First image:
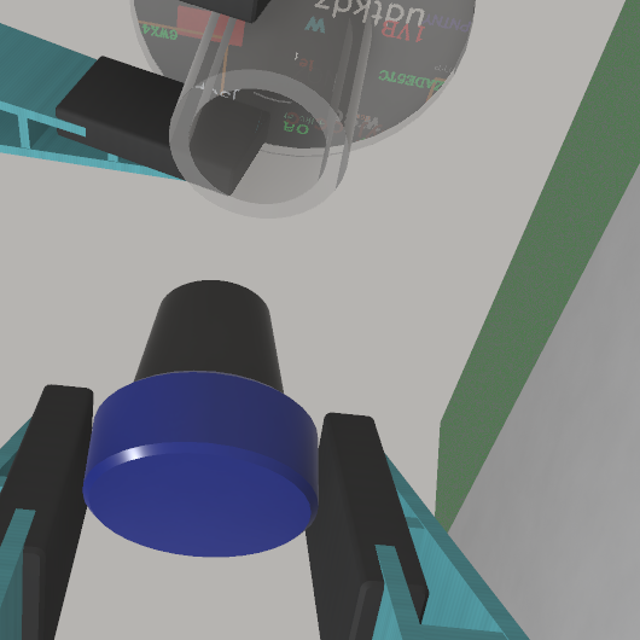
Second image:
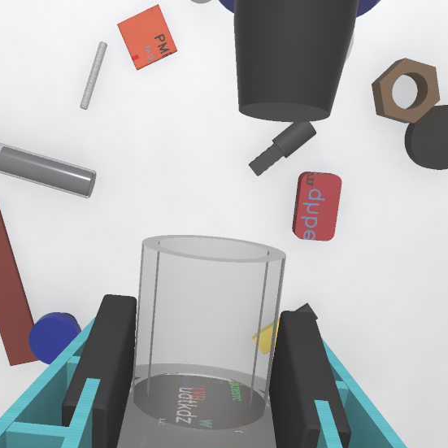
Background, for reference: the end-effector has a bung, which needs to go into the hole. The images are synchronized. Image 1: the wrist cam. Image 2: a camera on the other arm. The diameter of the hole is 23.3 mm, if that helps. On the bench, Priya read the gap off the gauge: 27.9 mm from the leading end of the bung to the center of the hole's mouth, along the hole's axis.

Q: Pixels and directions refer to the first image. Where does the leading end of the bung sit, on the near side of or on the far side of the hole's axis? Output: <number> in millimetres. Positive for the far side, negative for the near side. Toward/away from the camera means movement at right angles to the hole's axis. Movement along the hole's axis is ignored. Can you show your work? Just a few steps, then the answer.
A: The first image: leading end at (214, 317), hole at (257, 149)
The second image: leading end at (283, 113), hole at (213, 247)
Let g be the gap along the axis, d the offset away from the first image's camera, and s the offset to the right in the first image
s ≈ 0.7 mm
In the first image it looks 26.3 mm out along the axis: 0.64 g + 0.77 d = 26.3
In the second image it looks 27.5 mm out along the axis: 0.99 g - 0.01 d + 0.17 s = 27.5
Solving: g = 27.8 mm, d = 11.1 mm
=> 11.1
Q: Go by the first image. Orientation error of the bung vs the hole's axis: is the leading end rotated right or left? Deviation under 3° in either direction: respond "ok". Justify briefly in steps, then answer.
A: Leading end at (214, 317)
30 mm back along its center line: (201, 484)
If it were straight, that would be at (169, 478)
The difference has a component of 32.1 px right
At about 7.18 px/mm, that's 32.1 / 7.18 = 4.5 mm
Its rear end leans asin(4.5 / 30) = 9° that way, so its leading end points left
=> Left
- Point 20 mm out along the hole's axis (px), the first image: (233, 233)
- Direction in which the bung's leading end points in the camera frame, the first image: [0.08, -0.82, 0.56]
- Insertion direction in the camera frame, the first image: [0.23, -0.80, 0.56]
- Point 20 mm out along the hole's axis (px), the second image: (223, 149)
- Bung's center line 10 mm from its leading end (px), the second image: (289, 60)
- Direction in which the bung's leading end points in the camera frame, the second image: [-0.09, 0.99, 0.10]
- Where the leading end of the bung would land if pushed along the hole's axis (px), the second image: (266, 252)
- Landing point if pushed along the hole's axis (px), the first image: (247, 199)
